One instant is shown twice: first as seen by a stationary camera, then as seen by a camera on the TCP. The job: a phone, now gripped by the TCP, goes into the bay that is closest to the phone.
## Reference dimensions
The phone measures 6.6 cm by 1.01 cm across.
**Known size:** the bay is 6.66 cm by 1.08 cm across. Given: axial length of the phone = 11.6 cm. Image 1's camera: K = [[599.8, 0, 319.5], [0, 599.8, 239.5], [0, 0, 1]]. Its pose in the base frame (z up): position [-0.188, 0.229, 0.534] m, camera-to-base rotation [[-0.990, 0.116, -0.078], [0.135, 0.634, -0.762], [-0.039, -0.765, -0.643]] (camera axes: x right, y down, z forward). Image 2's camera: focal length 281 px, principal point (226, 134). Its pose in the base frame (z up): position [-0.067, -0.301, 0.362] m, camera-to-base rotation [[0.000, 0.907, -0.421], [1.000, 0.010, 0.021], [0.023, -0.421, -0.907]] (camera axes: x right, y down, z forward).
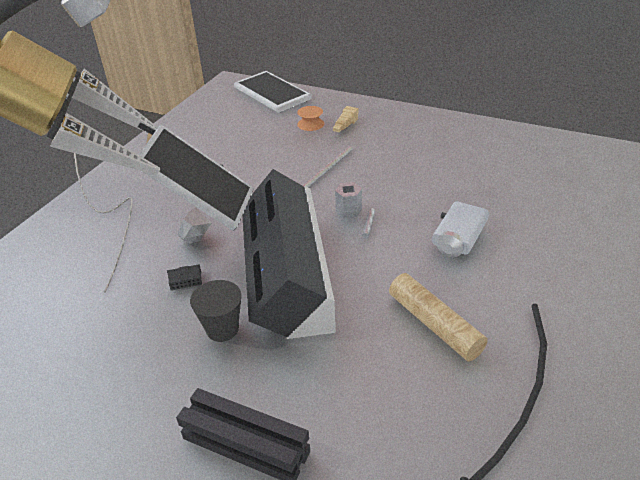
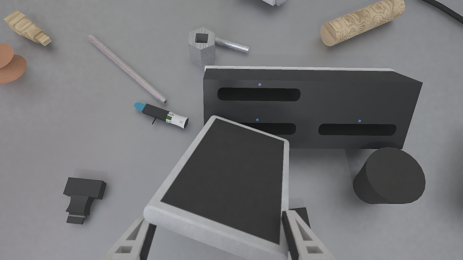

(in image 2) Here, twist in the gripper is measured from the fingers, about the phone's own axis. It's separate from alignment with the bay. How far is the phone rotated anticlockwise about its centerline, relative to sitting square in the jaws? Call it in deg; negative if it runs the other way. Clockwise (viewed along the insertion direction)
-14
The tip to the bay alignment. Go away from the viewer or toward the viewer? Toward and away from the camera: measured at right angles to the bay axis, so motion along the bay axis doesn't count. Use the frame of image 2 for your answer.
Away
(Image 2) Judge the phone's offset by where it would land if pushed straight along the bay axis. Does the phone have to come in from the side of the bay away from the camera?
No
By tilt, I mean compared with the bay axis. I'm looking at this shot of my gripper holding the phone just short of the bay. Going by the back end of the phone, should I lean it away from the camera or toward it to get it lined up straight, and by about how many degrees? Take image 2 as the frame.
Away from the camera, 3°
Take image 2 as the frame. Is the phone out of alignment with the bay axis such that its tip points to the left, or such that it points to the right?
Right
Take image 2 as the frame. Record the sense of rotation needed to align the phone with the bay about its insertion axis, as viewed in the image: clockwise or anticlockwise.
anticlockwise
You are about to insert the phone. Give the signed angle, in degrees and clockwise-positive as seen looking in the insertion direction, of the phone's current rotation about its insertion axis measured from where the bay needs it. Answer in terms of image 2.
+14°
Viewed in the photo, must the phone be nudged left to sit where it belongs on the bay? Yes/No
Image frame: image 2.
No
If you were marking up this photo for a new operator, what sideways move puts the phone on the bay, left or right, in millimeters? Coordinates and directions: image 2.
Right, 7.0 mm
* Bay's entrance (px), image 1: (253, 219)
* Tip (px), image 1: (244, 209)
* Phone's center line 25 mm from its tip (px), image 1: (224, 195)
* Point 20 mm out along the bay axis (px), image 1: (236, 211)
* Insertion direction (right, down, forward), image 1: [0.78, 0.41, 0.48]
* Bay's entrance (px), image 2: (256, 128)
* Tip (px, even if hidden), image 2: (248, 132)
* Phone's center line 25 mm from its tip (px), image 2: (244, 146)
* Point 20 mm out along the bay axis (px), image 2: (259, 138)
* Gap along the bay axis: 11.9 mm
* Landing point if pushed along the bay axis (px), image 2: (247, 126)
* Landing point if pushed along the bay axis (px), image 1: (253, 214)
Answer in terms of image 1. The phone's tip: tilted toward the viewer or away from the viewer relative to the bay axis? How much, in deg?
11° toward
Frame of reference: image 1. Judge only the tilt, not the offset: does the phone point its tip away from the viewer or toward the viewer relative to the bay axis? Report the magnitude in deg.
11° toward
